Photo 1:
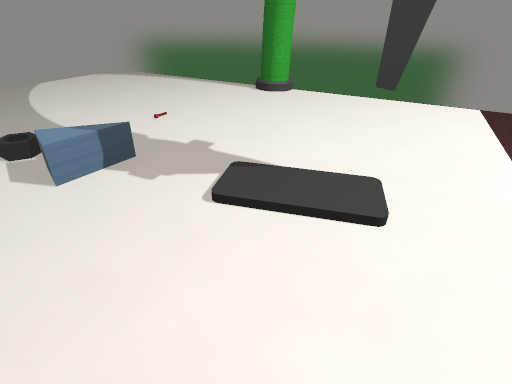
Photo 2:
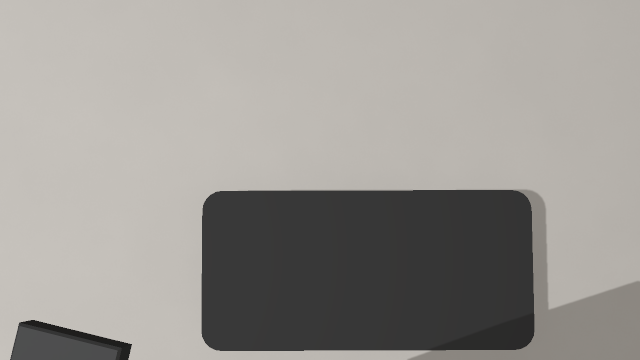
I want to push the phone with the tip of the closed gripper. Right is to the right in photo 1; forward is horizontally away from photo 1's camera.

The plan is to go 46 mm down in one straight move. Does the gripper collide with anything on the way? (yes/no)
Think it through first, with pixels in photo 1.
Path of the gripper's tip: (385, 88) to (374, 135)
Height above the table: 95 mm to 49 mm
Nothing is in the way.
Answer: no
